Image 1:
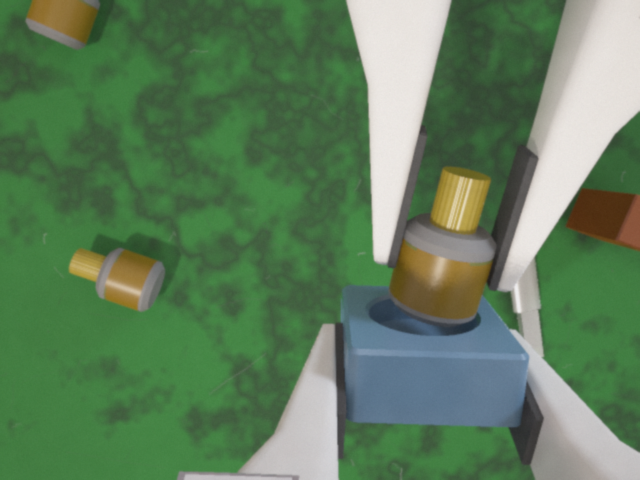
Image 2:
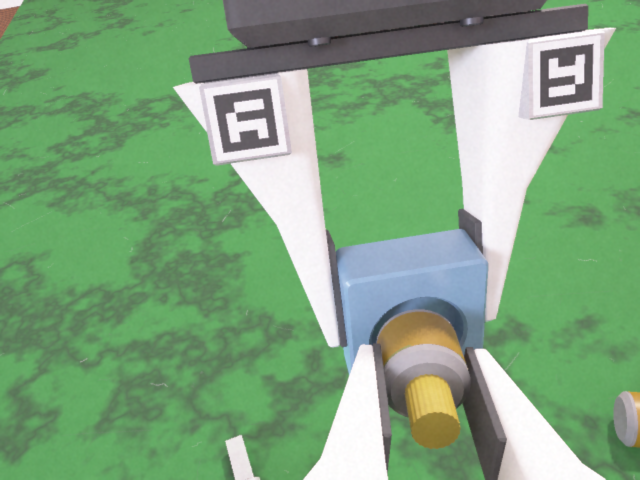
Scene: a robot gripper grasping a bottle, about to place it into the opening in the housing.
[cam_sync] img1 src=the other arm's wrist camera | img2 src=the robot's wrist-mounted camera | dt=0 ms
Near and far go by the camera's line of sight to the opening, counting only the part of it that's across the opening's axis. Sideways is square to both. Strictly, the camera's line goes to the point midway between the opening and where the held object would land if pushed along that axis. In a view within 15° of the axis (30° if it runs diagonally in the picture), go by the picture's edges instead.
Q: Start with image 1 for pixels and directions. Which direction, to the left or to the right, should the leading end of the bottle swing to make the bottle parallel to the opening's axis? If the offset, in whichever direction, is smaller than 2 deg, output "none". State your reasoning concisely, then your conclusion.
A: Leading end at (429, 308)
30 mm back along its center line: (463, 185)
If it were straight, that would be at (440, 180)
The difference has a component of 23.1 px to the right
At about 4.74 px/mm, that's 23.1 / 4.74 = 4.9 mm
Its back end leans asin(4.9 / 30) = 9° that way, so its leading end points to the left
So: Right
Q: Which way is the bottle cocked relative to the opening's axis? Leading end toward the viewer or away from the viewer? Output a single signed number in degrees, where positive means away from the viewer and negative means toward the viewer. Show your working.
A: If it were straight, the bottle would be seen about 69° from end-on
It's seen about 66° from end-on
Its back end leans 69 - 66 = 3° toward the viewer, so its leading end points away from the viewer
So: 3
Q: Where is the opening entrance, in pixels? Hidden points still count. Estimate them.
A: (422, 312)
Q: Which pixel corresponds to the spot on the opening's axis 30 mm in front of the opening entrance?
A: (432, 186)
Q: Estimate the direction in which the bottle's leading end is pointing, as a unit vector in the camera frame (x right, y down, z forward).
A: [-0.18, 0.92, 0.35]
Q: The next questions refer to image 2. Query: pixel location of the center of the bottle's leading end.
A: (415, 338)
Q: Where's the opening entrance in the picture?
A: (418, 337)
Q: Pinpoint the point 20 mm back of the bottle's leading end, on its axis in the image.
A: (426, 390)
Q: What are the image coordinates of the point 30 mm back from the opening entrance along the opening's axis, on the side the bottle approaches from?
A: (457, 427)
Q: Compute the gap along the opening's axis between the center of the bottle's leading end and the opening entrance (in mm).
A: 1.6 mm
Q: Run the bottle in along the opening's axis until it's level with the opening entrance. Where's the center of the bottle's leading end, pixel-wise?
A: (413, 334)
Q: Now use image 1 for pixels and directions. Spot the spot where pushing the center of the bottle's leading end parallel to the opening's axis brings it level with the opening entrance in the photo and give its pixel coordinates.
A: (429, 314)
